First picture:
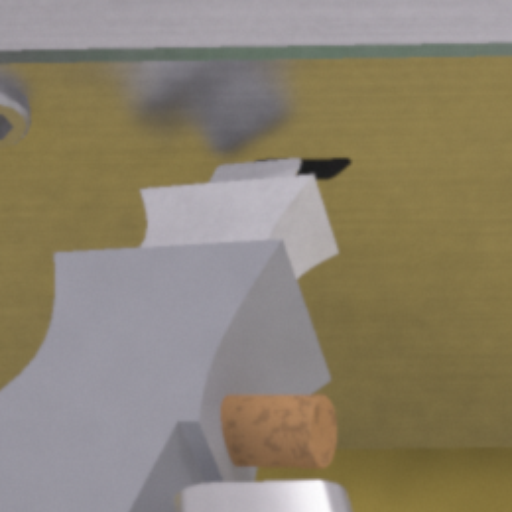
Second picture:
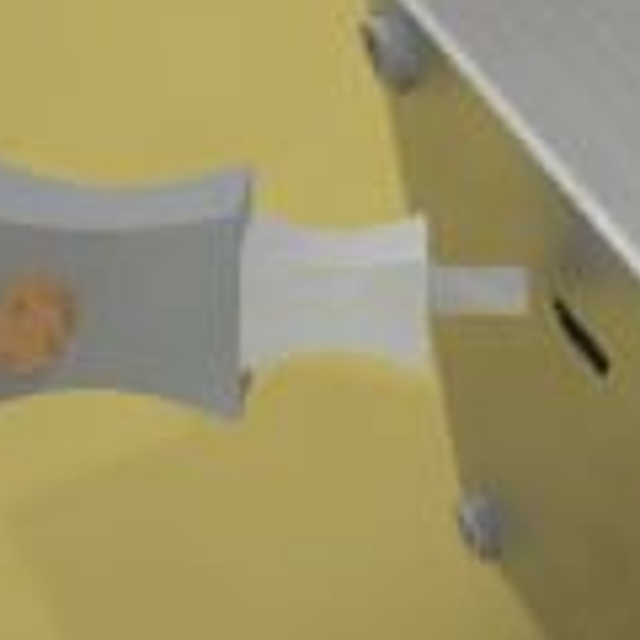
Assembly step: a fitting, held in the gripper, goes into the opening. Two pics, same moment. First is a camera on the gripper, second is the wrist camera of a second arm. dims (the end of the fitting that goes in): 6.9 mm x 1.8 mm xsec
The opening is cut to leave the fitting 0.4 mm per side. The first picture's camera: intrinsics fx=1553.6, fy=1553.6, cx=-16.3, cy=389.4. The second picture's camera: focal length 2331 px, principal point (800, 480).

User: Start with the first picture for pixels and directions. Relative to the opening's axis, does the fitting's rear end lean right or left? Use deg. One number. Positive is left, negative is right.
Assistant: 21.4
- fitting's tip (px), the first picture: (262, 170)
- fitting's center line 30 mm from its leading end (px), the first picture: (127, 446)
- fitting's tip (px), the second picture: (526, 293)
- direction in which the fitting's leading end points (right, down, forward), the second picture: [0.98, 0.01, 0.17]
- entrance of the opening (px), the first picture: (300, 169)
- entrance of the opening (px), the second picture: (581, 338)
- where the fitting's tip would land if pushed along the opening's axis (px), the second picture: (551, 282)
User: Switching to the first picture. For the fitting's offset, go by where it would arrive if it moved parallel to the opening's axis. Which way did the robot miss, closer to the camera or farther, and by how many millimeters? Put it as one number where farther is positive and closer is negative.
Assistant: -2.9 mm
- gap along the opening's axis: 1.8 mm
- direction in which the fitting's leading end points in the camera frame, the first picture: [0.40, -0.68, 0.61]
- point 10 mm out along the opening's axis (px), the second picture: (436, 399)
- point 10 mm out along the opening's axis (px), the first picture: (316, 272)
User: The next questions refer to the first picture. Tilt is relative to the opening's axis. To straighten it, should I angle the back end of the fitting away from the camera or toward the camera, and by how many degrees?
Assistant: Away from the camera, 15.7 degrees
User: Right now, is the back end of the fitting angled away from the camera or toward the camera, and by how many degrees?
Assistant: Toward the camera, 15.7 degrees
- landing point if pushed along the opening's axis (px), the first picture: (259, 152)
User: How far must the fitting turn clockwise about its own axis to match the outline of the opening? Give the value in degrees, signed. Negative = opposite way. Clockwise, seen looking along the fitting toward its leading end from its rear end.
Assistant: 26.3
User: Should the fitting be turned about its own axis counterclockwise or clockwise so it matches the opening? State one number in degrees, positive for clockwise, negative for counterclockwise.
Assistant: 26.3
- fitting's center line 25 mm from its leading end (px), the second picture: (112, 284)
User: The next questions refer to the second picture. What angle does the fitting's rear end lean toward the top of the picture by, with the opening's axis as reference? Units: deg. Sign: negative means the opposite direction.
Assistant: 23.6
